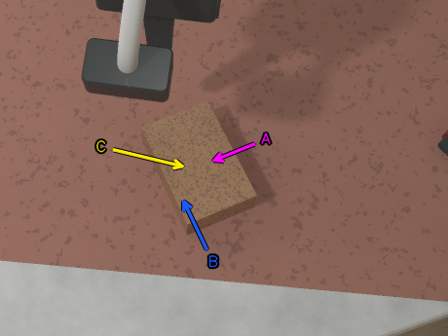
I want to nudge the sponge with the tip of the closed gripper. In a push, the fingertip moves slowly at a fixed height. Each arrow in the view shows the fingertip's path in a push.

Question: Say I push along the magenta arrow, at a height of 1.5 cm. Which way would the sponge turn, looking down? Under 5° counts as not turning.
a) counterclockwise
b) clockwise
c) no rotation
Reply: c
